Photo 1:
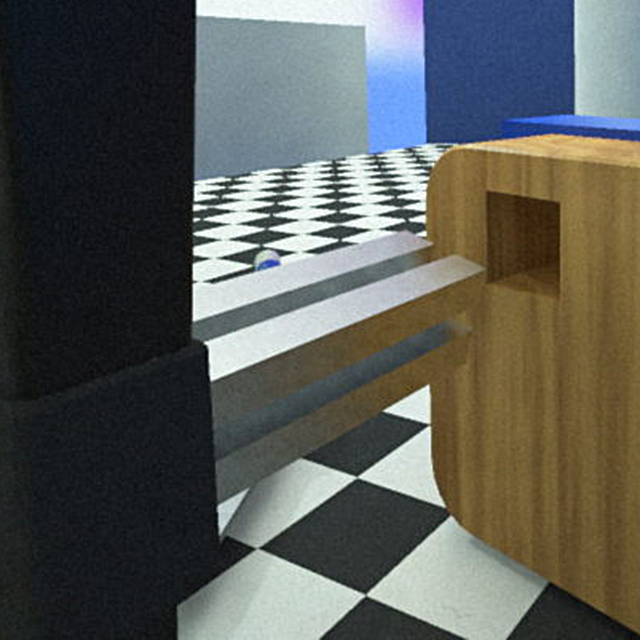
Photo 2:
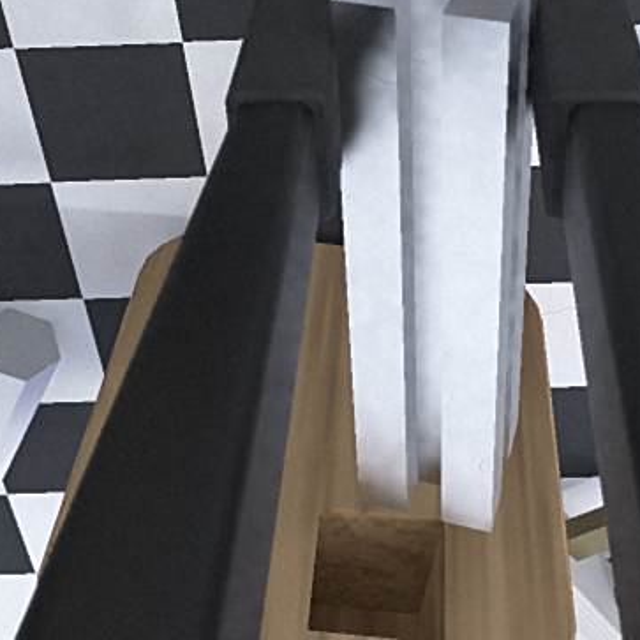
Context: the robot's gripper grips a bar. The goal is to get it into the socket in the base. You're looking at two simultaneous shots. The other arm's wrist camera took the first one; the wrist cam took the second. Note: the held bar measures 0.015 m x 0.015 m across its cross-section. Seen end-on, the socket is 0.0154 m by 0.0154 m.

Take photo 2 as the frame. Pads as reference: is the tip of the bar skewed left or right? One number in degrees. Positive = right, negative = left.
0
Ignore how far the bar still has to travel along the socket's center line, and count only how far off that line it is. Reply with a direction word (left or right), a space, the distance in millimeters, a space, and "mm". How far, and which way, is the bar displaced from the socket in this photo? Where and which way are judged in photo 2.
right 4 mm
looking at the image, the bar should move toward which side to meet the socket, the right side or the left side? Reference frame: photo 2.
the left side
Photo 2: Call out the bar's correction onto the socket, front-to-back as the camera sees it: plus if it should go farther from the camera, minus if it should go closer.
-7 mm
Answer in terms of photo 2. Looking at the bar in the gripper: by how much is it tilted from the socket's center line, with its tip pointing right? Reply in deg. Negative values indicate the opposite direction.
9
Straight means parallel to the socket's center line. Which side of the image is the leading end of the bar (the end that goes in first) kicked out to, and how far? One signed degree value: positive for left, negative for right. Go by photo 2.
-9°
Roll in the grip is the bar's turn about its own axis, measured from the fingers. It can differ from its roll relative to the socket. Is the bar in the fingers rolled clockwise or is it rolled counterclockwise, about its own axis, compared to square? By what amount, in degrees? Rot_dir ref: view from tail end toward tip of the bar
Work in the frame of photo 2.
clockwise, 15°
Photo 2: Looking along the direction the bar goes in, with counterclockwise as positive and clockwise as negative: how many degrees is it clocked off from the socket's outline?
-15°
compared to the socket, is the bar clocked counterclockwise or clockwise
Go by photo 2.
clockwise
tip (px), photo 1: (435, 296)
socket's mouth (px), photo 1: (521, 245)
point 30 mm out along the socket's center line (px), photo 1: (355, 292)
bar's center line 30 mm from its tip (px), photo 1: (258, 369)
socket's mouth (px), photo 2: (379, 571)
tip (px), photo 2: (441, 460)
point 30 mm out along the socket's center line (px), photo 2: (421, 395)
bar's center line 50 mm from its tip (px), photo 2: (441, 106)
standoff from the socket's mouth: 13 mm
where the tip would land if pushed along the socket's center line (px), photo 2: (423, 530)
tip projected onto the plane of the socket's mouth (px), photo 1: (498, 275)
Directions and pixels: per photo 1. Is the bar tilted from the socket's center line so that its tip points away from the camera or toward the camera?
away
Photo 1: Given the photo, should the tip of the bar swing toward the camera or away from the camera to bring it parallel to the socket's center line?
toward
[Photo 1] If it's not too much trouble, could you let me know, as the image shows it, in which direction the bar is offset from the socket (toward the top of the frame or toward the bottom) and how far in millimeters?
Toward the bottom of the frame, 4 mm
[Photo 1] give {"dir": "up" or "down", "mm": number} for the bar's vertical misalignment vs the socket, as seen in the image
{"dir": "down", "mm": 4}
